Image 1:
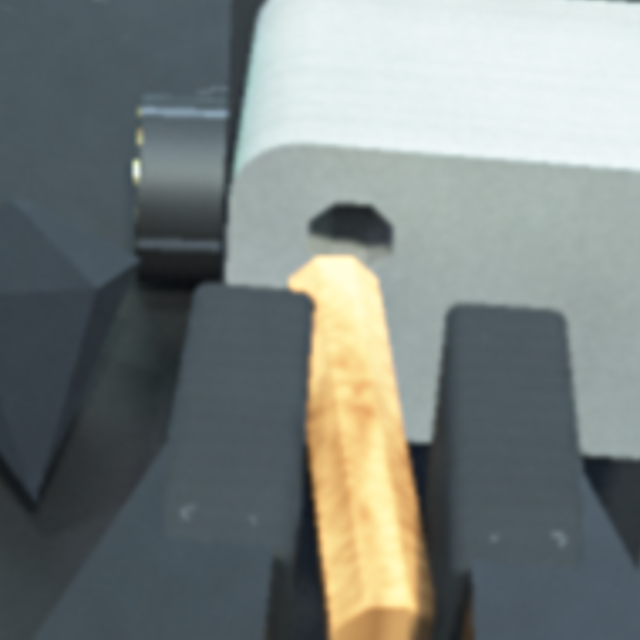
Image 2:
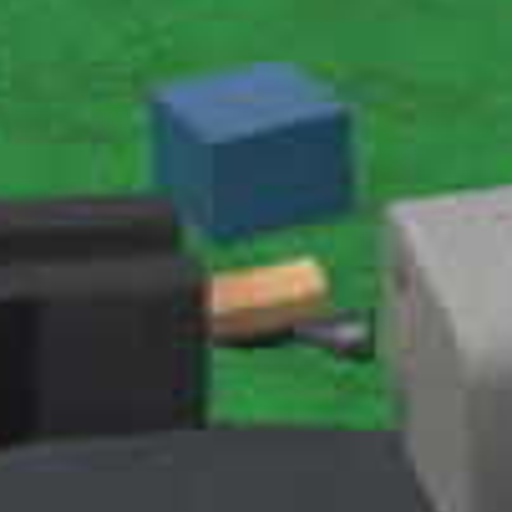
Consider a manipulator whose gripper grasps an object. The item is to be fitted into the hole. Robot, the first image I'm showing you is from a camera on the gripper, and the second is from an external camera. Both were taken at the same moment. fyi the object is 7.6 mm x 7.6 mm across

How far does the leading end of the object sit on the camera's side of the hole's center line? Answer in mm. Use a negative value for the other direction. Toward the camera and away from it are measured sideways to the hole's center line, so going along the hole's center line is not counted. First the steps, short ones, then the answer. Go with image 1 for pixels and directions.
Image 1: tip at [331, 291], hole at [350, 238]
Image 2: tip at [318, 289], hole at [401, 293]
Let g be the gap along the axis, d the offset away from image 1's camera, and s the offset to the right in image 1
s ≈ -1.4 mm
In image 1 it looks 4.7 mm out along the axis: 0.57 g + 0.82 d + 0.01 s = 4.7
In image 2 it looks 10.6 mm out along the axis: 0.98 g + 0.08 d - 0.16 s = 10.6
Solving: g = 10.7 mm, d = -1.7 mm
So: 1.7

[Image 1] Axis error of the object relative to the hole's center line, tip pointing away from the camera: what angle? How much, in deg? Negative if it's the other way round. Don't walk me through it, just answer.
0

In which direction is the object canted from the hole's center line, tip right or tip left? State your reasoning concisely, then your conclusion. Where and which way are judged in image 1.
Tip at [331, 291]
30 mm back along its center line: [365, 523]
If it were straight, that would be at [313, 522]
The difference has a component of 52.3 px right
At about 13.2 px/mm, that's 52.3 / 13.2 = 4.0 mm
Its back end leans asin(4.0 / 30) = 8° that way, so its tip points left
So: left
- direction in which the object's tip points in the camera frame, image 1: [-0.11, -0.57, 0.82]
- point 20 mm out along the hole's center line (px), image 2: [251, 314]
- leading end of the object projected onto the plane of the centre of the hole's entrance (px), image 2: [398, 277]
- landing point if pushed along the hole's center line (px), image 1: [336, 223]
